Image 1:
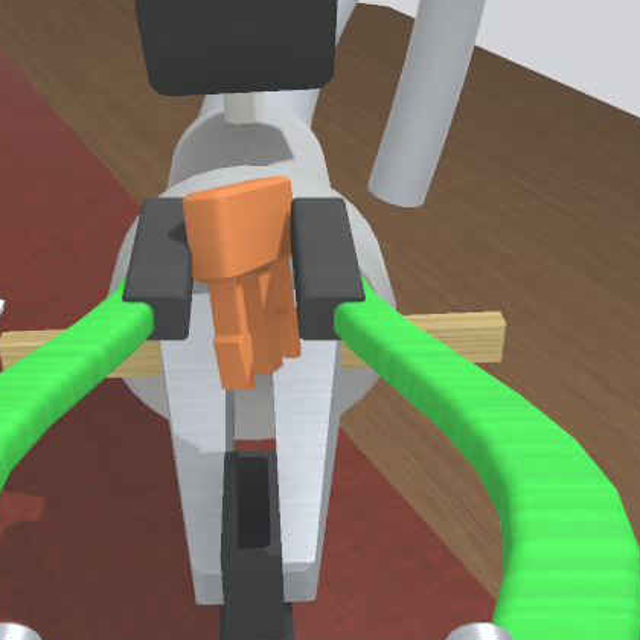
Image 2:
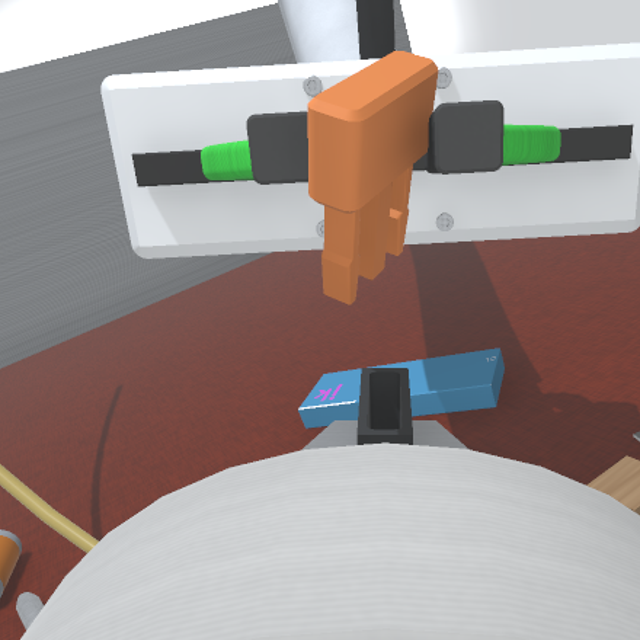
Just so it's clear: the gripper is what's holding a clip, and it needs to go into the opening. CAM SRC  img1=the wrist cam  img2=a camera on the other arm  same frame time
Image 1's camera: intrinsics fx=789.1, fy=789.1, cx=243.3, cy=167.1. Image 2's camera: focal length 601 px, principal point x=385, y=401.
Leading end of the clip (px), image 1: x=263, y=370
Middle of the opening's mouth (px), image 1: x=250, y=499
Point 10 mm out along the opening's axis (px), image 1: x=248, y=453
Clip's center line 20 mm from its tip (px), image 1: x=248, y=256
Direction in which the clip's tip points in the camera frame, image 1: [0.13, 0.99, 0.04]
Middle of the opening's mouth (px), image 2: x=384, y=398
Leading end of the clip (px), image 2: x=364, y=271
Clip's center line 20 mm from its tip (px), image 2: x=372, y=163
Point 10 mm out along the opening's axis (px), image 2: x=384, y=353
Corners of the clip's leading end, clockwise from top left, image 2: x=322, y=293, x=377, y=241, x=403, y=251, x=350, y=305
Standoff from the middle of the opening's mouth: 27 mm
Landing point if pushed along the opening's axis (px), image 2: x=367, y=399
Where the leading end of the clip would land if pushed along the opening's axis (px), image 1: x=269, y=496
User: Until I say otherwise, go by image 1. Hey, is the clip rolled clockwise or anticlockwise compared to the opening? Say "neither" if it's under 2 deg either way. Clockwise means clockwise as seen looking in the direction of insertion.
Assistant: Clockwise
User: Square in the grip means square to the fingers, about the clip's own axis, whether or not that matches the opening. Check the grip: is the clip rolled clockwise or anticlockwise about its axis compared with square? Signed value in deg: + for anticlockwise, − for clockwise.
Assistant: -30
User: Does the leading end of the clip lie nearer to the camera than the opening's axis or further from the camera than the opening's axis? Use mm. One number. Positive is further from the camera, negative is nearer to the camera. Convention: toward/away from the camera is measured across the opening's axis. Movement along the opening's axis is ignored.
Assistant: 1
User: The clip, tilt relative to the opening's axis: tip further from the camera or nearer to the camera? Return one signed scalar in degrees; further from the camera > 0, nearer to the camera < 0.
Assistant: -17
